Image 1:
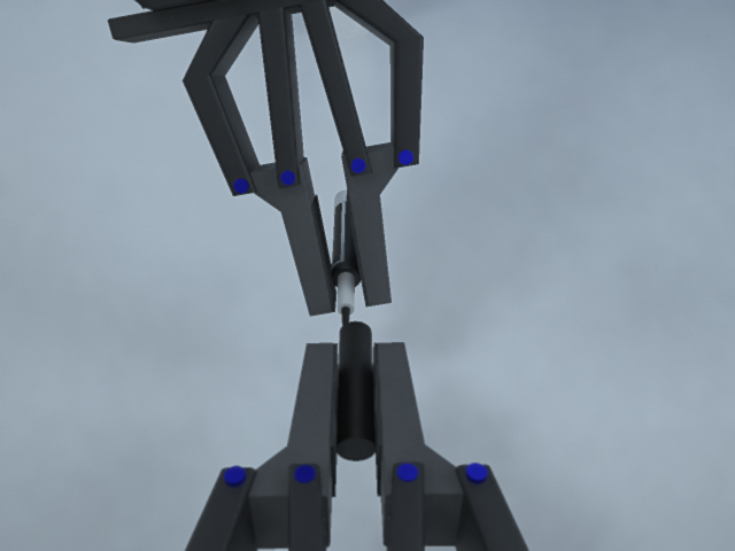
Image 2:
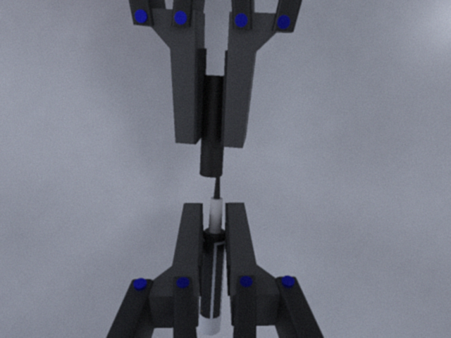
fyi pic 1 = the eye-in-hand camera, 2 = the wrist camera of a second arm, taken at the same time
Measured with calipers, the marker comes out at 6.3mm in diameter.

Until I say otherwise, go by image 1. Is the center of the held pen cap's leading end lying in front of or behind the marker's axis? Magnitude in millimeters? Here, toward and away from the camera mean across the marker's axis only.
0 mm
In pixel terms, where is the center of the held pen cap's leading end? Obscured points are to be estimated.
x=355, y=332
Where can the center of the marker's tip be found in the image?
x=345, y=332
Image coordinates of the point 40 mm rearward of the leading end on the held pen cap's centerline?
x=356, y=437
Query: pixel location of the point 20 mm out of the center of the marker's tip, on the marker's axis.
x=344, y=380
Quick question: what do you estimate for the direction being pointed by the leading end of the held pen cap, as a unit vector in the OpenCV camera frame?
[-0.02, -0.63, 0.78]
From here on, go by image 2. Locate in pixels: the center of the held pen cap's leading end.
x=210, y=174
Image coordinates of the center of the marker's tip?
x=218, y=175
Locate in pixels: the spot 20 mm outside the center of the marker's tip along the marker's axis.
x=220, y=132
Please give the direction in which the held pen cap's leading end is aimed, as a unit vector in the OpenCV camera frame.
[-0.06, 0.97, 0.23]
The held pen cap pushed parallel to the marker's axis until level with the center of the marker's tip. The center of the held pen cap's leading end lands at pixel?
x=210, y=175
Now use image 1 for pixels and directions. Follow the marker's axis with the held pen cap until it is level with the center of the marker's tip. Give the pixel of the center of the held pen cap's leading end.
x=355, y=331
